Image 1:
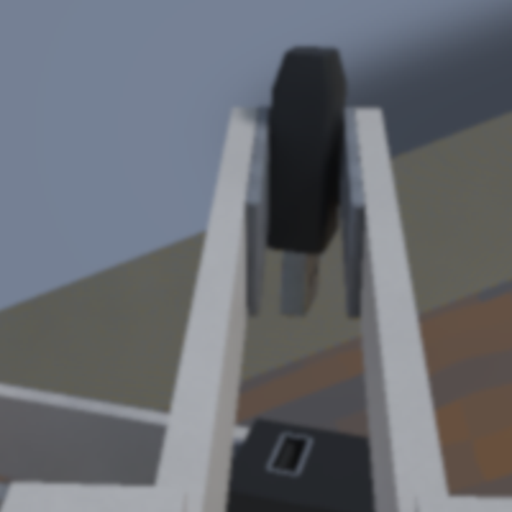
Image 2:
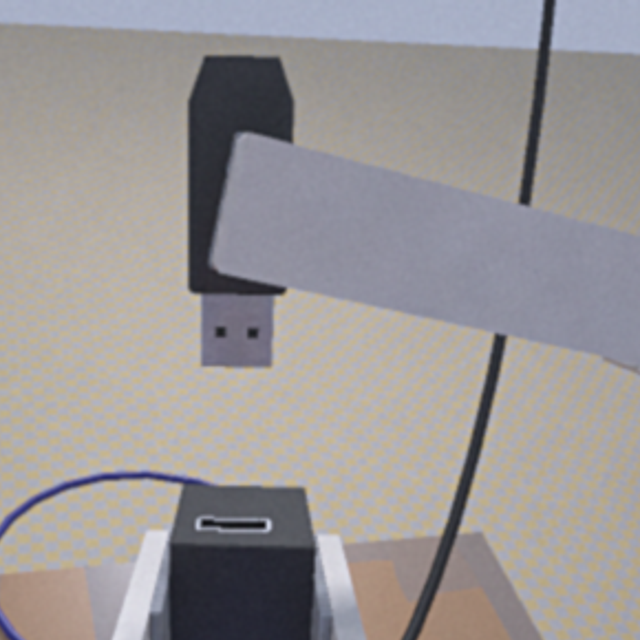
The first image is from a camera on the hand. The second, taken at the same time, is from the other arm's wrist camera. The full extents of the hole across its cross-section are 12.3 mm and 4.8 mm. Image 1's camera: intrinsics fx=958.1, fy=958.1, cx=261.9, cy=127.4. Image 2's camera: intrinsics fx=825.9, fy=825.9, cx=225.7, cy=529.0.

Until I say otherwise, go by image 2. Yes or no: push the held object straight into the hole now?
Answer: Yes. It's lined up and straight, so push it straight in.

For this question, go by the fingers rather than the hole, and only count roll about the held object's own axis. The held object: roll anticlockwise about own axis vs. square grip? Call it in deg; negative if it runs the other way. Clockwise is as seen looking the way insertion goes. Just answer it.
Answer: -11
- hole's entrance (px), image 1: x=290, y=453
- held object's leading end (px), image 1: x=299, y=304
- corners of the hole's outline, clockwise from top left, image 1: x=285, y=435, x=309, y=439, x=296, y=473, x=269, y=468
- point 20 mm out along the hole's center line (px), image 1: x=296, y=352
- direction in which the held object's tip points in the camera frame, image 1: [-0.04, 0.98, 0.20]
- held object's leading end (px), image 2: x=236, y=364
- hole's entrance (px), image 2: x=233, y=524
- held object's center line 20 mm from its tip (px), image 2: x=238, y=239
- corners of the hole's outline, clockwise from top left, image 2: x=200, y=519, x=266, y=520, x=267, y=530, x=198, y=528
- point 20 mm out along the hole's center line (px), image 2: x=235, y=417
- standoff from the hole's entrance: 29.2 mm
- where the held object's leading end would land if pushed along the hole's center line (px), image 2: x=233, y=524
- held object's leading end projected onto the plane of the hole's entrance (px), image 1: x=290, y=453
